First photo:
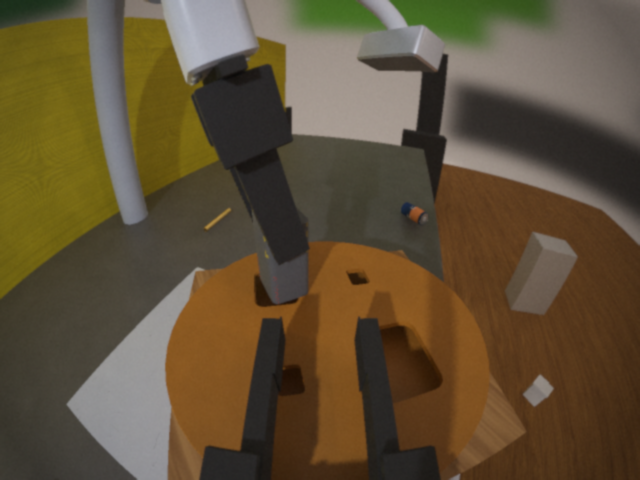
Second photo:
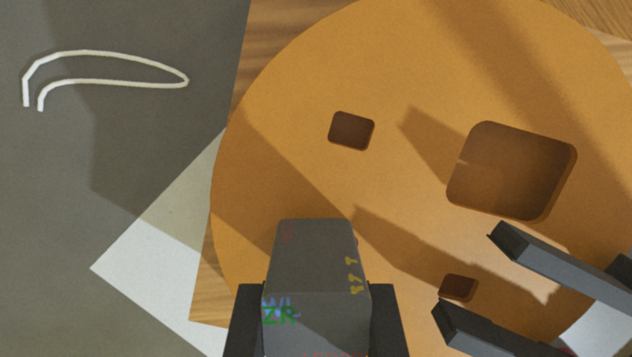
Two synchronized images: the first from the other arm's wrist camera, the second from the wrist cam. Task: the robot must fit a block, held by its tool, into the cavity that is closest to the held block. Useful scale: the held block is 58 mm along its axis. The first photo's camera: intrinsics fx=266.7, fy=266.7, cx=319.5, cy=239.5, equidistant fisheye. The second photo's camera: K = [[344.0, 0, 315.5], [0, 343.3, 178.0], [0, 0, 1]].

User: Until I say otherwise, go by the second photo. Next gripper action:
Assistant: Twist the block 15° clockwise, as seen from its rear end. Move the block 6 mm to the far side. Then guide it straight in.
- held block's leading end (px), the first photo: (283, 284)
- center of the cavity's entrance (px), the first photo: (275, 286)
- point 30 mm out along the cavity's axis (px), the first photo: (272, 252)
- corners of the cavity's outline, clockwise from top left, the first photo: (255, 271), (292, 268), (299, 302), (256, 306)
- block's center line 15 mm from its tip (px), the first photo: (282, 268)
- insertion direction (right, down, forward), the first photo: [-0.03, 0.85, 0.53]
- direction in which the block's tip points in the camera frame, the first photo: [-0.03, 0.85, 0.53]
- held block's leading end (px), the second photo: (314, 243)
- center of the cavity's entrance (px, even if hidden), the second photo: (313, 254)
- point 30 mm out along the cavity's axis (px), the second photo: (313, 290)
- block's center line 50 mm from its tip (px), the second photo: (316, 311)
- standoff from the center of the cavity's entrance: 0 mm
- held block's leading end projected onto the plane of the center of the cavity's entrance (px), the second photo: (314, 243)
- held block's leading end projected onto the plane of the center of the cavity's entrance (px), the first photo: (283, 284)

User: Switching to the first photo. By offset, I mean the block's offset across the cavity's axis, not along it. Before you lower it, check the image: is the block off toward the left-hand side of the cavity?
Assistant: No

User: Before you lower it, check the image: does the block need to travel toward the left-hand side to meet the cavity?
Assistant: Yes
